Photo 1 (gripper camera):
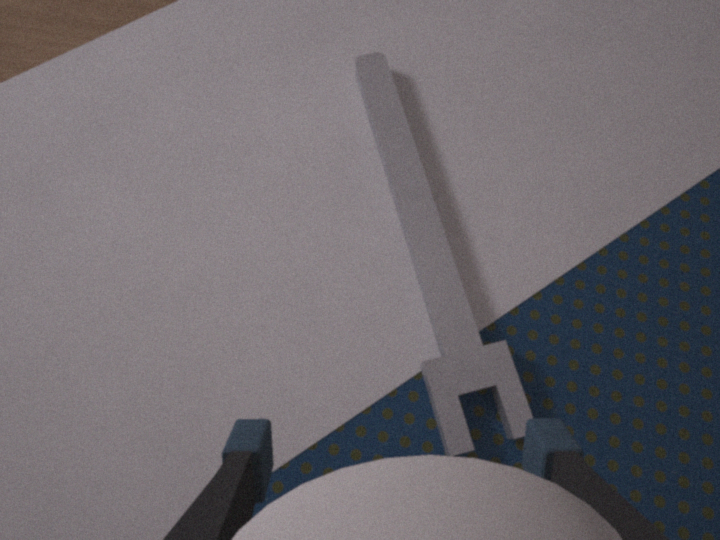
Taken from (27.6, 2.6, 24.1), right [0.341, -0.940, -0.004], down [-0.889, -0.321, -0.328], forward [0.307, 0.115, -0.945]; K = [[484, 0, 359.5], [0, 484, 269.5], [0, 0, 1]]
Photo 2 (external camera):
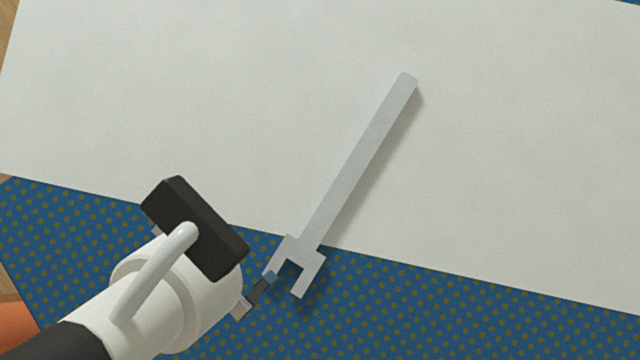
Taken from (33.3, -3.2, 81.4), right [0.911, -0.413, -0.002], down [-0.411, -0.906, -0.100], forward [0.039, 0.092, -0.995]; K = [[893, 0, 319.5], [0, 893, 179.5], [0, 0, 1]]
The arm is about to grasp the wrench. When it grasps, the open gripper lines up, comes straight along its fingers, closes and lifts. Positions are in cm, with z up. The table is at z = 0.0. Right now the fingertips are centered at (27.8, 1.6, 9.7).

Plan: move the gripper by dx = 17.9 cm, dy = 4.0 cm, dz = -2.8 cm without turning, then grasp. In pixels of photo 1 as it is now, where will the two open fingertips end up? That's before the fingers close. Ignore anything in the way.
(357, 19) and (510, 18)

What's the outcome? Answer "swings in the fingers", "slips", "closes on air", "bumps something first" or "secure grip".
closes on air
